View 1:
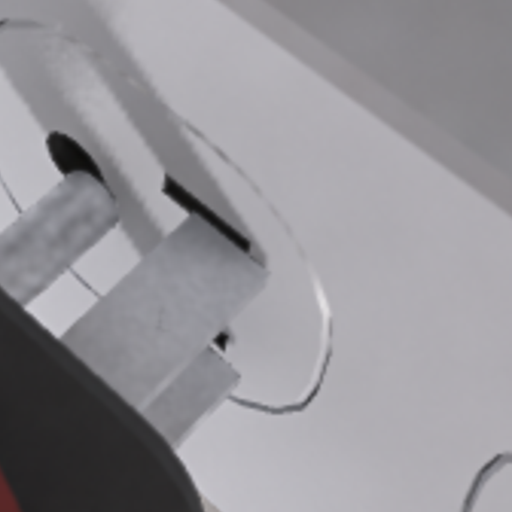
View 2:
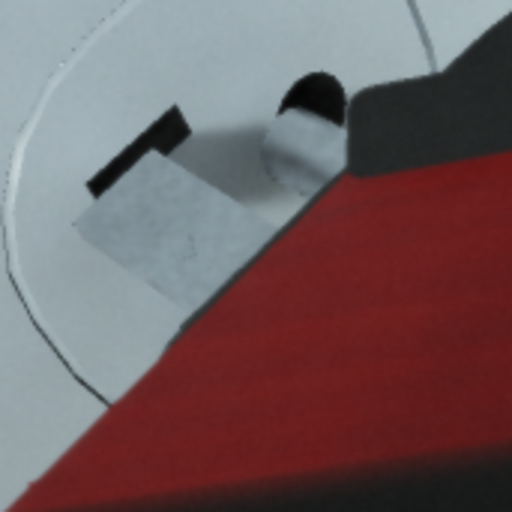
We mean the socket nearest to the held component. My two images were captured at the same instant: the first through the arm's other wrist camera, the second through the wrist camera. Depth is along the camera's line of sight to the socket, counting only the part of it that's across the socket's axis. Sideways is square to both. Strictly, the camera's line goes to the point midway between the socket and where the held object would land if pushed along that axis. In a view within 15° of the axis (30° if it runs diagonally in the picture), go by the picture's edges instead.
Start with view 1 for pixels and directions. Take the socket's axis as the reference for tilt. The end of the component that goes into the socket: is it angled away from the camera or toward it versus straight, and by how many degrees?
Away from the camera, 3.4°
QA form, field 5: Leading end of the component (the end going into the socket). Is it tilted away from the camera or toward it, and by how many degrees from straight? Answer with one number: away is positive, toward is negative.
3.4°
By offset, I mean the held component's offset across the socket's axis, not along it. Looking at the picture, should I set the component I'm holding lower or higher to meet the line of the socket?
higher
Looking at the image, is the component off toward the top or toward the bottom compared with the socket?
It's off toward the bottom of the image.
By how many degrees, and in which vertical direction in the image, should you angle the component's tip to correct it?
1.6° up
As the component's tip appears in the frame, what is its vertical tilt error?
Tip tilted down
